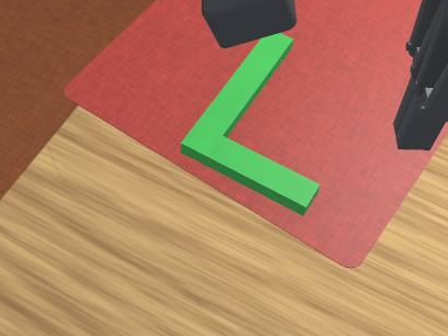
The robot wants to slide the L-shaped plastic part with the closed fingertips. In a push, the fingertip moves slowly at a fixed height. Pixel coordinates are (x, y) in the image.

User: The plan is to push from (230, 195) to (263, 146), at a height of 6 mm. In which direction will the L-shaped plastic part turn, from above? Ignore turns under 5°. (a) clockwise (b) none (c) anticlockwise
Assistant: c
